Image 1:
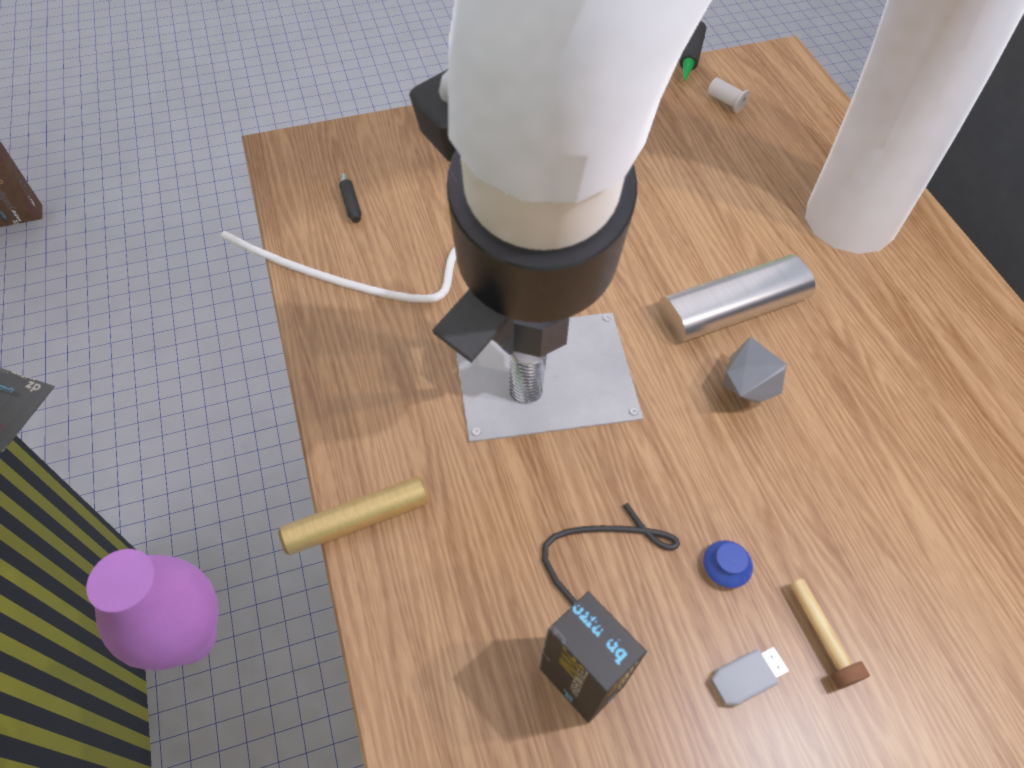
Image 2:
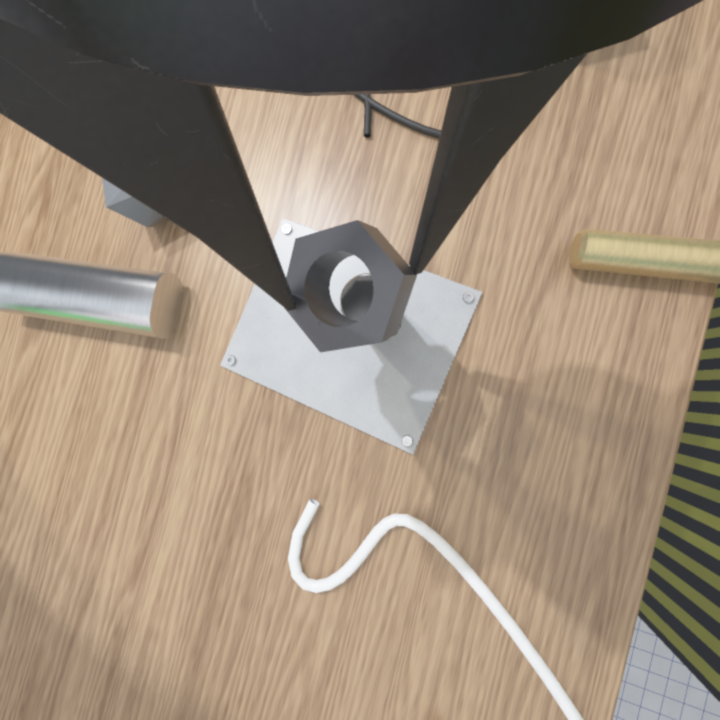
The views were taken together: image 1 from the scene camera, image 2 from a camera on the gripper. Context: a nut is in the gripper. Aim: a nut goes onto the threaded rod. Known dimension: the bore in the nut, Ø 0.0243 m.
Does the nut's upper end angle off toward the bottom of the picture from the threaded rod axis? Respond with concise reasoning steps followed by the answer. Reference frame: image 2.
Lower end at (359, 288)
20 mm back along its center line: (338, 289)
If it were straight, that would be at (349, 272)
The difference has a component of 15.8 px toward the bottom of the picture
At about 3.05 px/mm, that's 15.8 / 3.05 = 5.2 mm
Its upper end leans asin(5.2 / 20) = 15° that way, so its lower end points toward the top of the picture
So: Yes
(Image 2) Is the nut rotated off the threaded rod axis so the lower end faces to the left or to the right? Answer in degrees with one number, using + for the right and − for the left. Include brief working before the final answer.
Lower end at (359, 288)
20 mm back along its center line: (338, 289)
If it were straight, that would be at (349, 272)
The difference has a component of 11.8 px to the left
At about 3.04 px/mm, that's 11.8 / 3.04 = 3.9 mm
Its upper end leans asin(3.9 / 20) = 11° that way, so its lower end points to the right
So: 11
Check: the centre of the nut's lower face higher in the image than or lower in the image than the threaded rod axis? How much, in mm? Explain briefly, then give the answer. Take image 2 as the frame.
Lower end at (359, 288), threaded rod at (367, 300)
Gap along the axis ≈ 13.8 mm
Pushed straight on, it lands at (364, 296)
Its miss has a component of 3.3 px toward the top of the picture
Scale that way ≈ 2.42 px/mm
Offset = 3.3 / 2.42 = 1.4 mm
So: 1.4 mm higher
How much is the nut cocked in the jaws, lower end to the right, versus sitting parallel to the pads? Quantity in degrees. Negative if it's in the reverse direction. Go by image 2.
28
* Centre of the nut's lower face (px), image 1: (532, 336)
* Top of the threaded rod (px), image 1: (528, 348)
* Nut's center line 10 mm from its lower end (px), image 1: (533, 323)
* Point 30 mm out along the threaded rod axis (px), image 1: (530, 320)
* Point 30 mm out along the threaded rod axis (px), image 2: (354, 279)
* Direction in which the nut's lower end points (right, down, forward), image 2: [0.34, -0.20, 0.92]
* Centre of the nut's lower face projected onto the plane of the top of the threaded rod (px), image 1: (531, 349)
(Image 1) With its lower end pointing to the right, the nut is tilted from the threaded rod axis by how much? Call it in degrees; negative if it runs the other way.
0
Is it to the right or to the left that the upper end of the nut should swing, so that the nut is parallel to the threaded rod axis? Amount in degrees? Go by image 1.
0°
